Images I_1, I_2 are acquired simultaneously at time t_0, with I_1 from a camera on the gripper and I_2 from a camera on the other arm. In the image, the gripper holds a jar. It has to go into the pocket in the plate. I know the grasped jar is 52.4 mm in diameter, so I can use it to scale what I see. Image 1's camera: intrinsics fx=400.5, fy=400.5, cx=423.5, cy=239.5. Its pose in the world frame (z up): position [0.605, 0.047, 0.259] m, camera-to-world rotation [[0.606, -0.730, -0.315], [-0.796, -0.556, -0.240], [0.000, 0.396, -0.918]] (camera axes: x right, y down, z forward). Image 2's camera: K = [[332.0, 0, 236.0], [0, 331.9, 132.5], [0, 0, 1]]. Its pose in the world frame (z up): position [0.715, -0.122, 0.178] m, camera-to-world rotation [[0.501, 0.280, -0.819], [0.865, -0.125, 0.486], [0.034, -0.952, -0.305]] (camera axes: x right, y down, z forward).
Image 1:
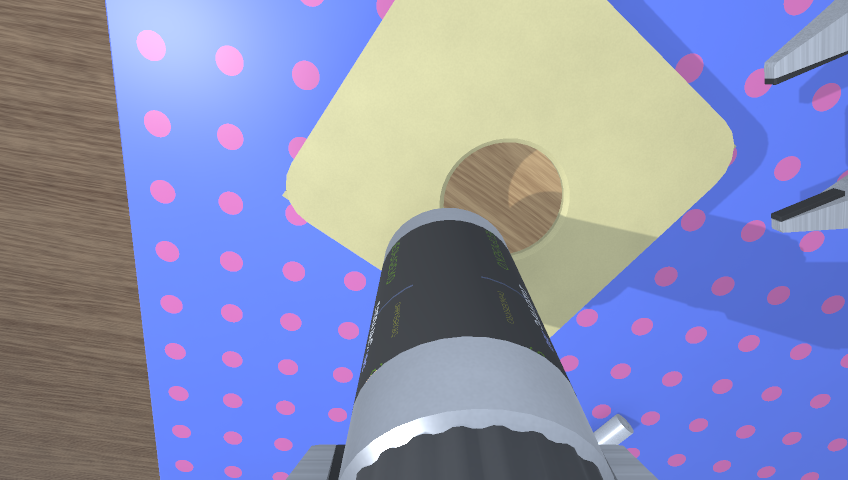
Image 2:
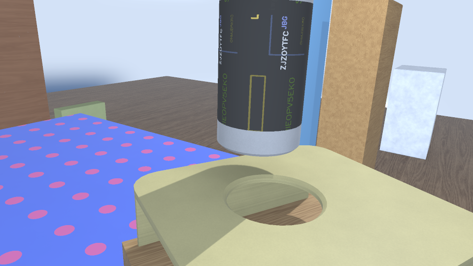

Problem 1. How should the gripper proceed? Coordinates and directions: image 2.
Shift the jar 11.8 mm to the right and 31.2 mm nearer to the camera. Then guide it straight in.
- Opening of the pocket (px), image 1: [504, 204]
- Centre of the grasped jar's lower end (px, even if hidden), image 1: [446, 265]
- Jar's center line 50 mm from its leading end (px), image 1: [454, 339]
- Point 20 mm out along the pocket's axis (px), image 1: [513, 219]
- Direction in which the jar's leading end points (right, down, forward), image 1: [0.00, -0.40, 0.92]
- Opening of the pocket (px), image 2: [274, 196]
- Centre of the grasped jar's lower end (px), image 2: [257, 142]
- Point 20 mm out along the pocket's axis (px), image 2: [276, 163]
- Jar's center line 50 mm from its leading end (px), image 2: [262, 63]
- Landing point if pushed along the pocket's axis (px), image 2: [256, 172]
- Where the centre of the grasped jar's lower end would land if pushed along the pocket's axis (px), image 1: [444, 245]
